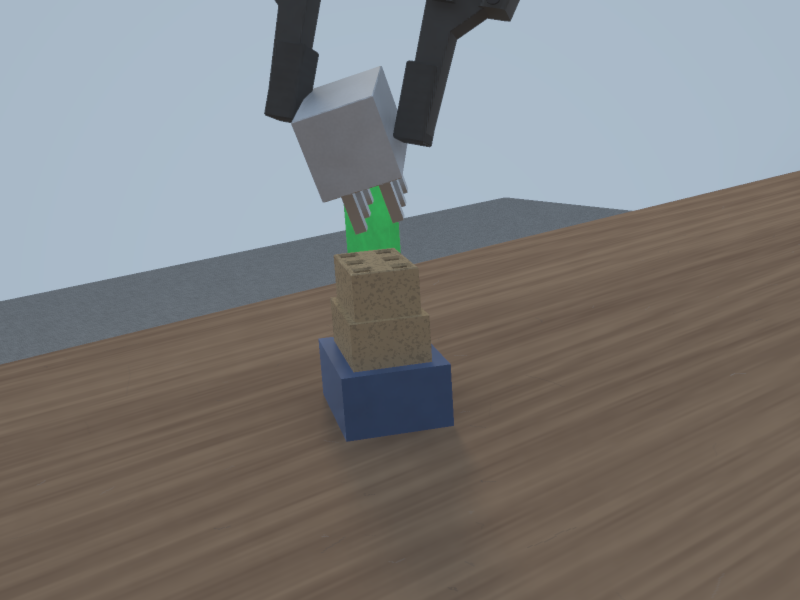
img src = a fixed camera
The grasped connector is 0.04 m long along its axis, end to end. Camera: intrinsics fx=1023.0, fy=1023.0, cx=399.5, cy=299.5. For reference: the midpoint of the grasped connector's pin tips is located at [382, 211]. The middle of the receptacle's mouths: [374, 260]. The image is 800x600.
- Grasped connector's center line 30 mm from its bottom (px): [349, 123]
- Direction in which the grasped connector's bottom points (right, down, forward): [0.33, 0.86, 0.40]
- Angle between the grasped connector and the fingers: 36°
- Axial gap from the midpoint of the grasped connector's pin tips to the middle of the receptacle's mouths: 15 mm
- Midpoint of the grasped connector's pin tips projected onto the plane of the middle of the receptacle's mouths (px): [386, 258]
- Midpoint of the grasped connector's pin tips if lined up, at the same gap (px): [370, 212]

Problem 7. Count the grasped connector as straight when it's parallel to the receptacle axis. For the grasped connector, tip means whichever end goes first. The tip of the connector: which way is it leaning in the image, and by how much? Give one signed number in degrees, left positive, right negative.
-16°

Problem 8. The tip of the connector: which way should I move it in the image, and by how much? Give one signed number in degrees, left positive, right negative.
16°

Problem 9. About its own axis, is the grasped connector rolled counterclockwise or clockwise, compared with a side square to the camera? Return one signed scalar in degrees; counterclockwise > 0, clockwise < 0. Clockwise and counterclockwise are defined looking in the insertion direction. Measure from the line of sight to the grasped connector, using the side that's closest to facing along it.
-11

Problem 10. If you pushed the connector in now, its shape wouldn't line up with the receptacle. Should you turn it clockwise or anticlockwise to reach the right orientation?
Turn it anticlockwise.

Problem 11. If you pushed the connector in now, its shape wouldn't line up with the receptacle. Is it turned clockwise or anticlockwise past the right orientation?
It's turned clockwise past it.

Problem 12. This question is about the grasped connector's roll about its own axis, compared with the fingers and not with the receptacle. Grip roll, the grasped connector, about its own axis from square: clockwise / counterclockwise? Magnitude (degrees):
Counterclockwise, 14°

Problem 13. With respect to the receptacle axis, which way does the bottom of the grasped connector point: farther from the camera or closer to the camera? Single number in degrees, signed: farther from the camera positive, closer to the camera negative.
10

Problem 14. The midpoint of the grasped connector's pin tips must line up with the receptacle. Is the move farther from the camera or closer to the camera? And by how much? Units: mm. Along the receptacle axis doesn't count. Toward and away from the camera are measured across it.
Closer, 1 mm
